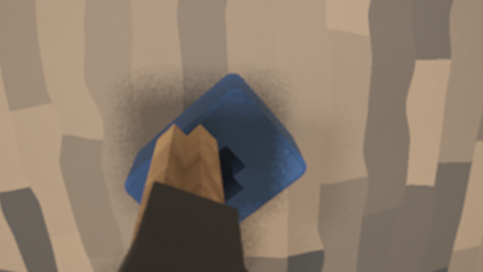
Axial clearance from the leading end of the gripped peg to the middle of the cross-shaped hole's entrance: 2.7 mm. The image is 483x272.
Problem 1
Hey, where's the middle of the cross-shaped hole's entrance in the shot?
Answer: [211, 175]

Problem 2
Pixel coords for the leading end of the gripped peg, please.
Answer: [186, 151]

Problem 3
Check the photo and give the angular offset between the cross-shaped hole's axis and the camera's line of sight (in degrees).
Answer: 25 degrees

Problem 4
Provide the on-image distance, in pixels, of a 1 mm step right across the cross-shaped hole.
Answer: 3.0

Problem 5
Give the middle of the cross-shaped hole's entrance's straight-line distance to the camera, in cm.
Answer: 14.6 cm

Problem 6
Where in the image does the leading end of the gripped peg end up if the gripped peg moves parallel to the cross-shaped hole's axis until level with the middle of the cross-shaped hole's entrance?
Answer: [187, 148]

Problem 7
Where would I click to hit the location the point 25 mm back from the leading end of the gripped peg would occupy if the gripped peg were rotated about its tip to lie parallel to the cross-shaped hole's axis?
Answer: [181, 186]

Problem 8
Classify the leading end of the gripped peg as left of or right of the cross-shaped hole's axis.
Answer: left

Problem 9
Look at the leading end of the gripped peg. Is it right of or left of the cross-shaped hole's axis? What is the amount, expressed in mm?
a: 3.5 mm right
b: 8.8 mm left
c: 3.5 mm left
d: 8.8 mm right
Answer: b

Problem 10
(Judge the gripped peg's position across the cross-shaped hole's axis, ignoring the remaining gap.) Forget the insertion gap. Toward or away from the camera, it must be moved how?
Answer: Away from the camera

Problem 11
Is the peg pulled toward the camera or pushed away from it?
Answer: pulled

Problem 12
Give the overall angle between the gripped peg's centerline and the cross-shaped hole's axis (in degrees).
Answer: 3 degrees
